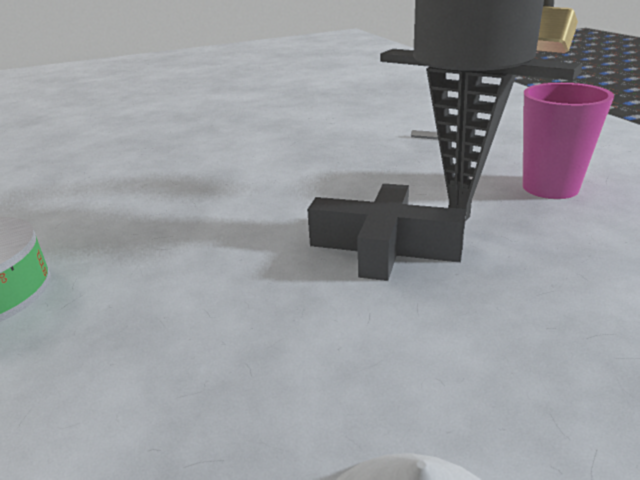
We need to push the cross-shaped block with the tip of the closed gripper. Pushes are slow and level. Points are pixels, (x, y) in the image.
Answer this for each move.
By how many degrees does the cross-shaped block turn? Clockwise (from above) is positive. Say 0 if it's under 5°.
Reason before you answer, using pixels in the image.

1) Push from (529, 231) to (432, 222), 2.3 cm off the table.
Center of mass: (385, 228)
The line of the push goes through the center of mass.
That leaves almost no lever to turn it.
Answer: 0
